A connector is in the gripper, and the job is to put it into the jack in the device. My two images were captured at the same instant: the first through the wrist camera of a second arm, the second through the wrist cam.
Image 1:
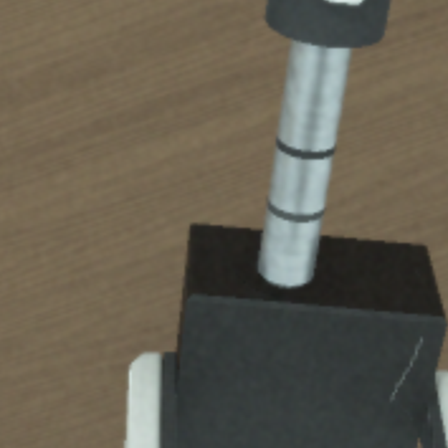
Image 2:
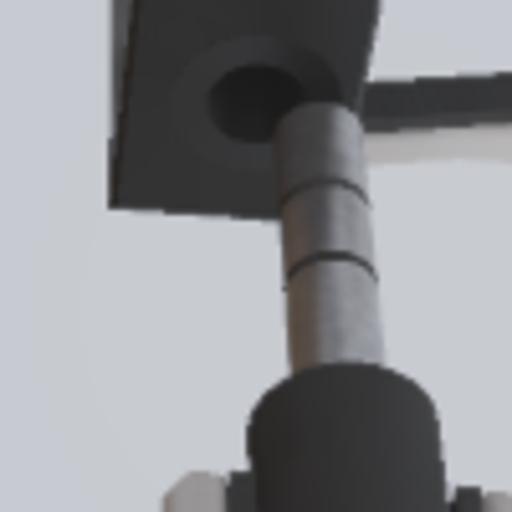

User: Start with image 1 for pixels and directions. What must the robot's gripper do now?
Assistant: Shift the connector 0.4 cm away from the camera. Then guide it straight in.
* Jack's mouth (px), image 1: (285, 270)
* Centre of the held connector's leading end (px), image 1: (284, 277)
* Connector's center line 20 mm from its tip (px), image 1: (310, 115)
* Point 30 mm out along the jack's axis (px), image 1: (324, 24)
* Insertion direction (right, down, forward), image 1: [-0.11, 0.83, 0.55]
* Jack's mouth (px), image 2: (256, 103)
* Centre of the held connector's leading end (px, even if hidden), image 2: (317, 129)
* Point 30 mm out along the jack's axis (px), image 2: (271, 401)
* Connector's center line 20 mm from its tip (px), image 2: (333, 321)
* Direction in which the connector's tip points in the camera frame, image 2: [-0.06, -0.68, 0.73]
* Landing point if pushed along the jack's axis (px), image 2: (316, 114)
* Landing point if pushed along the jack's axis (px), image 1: (282, 289)
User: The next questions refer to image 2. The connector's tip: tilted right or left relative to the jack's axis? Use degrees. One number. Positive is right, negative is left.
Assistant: 0
